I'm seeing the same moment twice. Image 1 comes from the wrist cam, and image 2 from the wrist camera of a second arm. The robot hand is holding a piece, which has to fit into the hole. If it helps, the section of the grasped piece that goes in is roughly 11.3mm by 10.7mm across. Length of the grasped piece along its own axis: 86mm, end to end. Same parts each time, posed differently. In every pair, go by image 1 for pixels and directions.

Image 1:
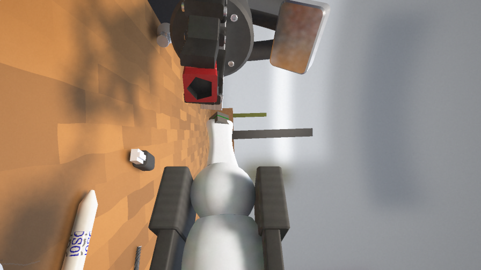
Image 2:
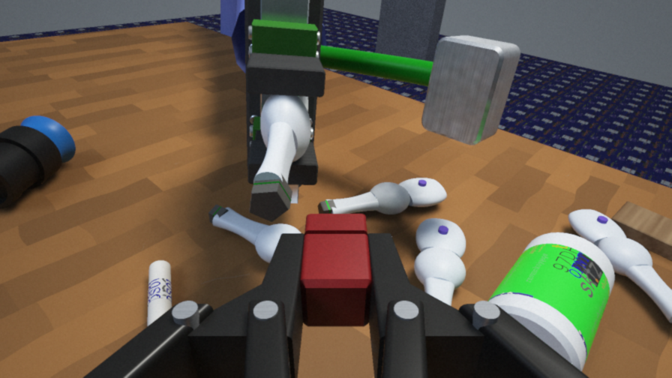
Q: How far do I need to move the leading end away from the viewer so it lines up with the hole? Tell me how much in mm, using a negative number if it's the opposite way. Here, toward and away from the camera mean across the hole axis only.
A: -18.4
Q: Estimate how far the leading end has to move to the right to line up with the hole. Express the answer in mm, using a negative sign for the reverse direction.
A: -9.6
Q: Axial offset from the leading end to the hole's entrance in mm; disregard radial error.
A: 1.5 mm

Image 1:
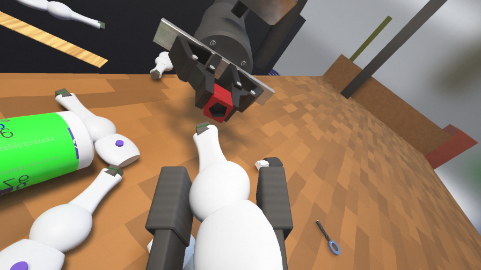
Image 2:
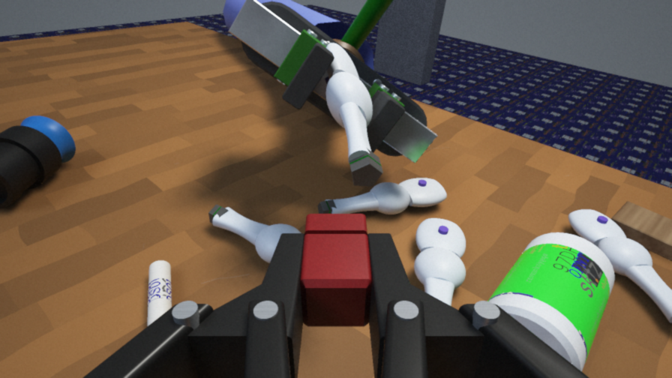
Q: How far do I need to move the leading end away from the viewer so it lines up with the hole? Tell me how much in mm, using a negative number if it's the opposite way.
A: 5.4
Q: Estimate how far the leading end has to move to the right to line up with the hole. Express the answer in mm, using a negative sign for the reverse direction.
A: 8.9
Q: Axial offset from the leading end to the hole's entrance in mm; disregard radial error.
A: 30.2 mm

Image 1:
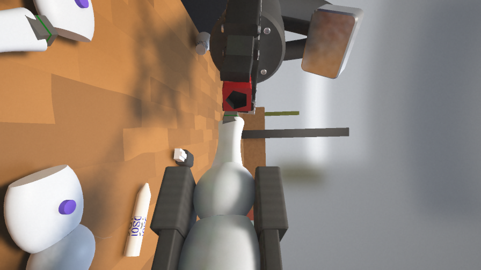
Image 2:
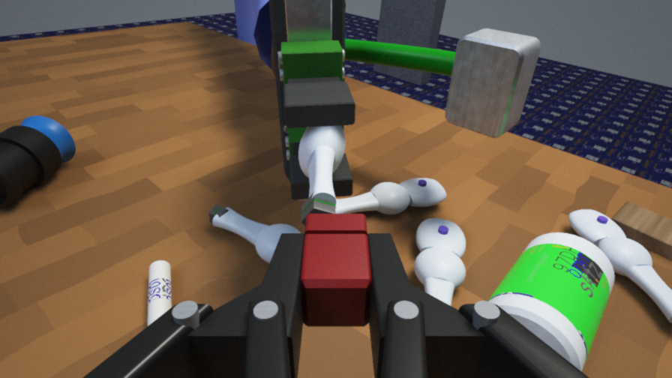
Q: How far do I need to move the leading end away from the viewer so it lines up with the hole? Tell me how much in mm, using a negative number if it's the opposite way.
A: -5.1
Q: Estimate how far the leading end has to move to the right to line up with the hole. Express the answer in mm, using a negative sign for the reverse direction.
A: 2.8
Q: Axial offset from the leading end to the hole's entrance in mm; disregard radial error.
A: 10.0 mm

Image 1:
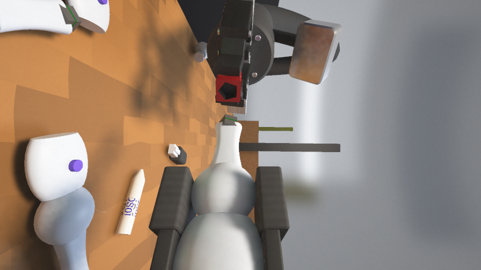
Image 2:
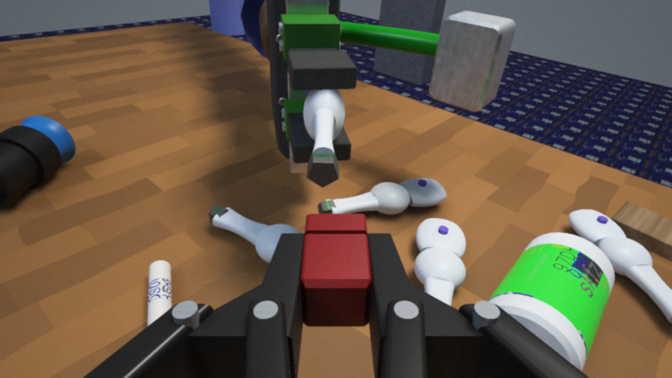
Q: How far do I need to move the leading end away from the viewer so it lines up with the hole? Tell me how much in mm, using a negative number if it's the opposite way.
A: -4.2
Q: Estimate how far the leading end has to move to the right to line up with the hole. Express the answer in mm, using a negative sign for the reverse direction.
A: -2.2
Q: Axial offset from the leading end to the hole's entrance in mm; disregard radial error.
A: 29.0 mm

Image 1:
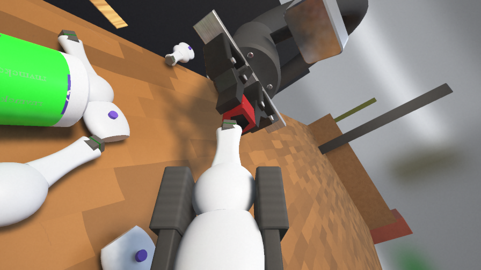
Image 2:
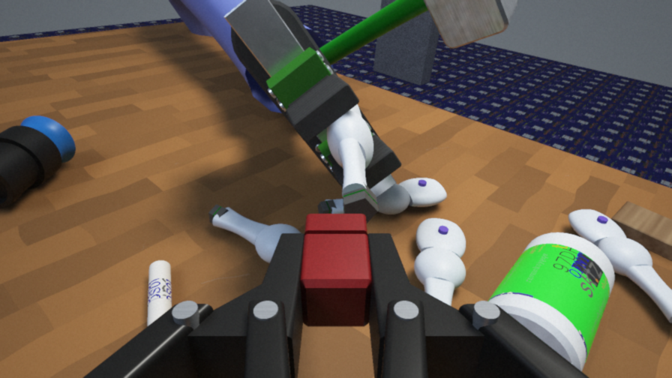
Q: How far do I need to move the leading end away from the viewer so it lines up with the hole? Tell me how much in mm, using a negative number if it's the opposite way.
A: 4.8
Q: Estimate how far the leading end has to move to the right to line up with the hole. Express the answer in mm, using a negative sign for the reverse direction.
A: 5.8
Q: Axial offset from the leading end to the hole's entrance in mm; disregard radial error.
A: 13.1 mm
